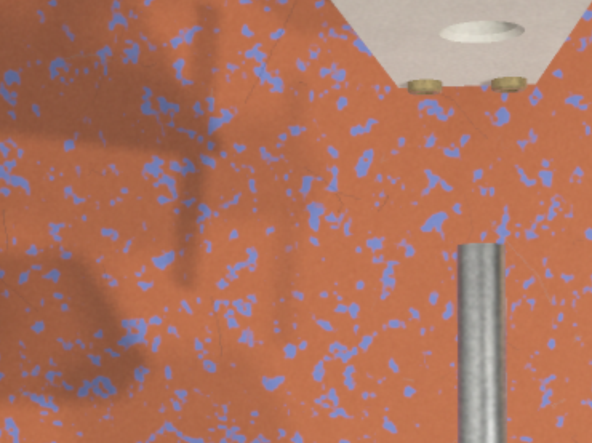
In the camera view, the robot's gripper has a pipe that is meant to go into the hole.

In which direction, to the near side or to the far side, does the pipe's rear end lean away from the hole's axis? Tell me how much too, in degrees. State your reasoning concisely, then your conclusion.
If it were straight, the pipe would be seen about 96° from end-on
It's seen about 84° from end-on
Its rear end leans 96 - 84 = 12° to the near side, so its tip points to the far side
=> near side, 12 degrees
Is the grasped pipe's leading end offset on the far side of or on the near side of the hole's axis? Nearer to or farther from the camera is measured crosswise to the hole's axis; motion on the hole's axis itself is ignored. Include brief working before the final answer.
Tip at [481, 245], hole at [481, 32]
Gap along the axis ≈ 27.3 mm
Pushed straight in, it lands at [479, 44]
Its miss has a component of 12.0 px to the far side
Scale that way ≈ 1.85 px/mm
Offset = 12.0 / 1.85 = 6.5 mm
=> far side
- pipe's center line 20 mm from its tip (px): [482, 388]
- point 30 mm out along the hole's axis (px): [484, 271]
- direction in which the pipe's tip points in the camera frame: [0.00, -1.00, 0.07]
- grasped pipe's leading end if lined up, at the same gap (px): [483, 251]
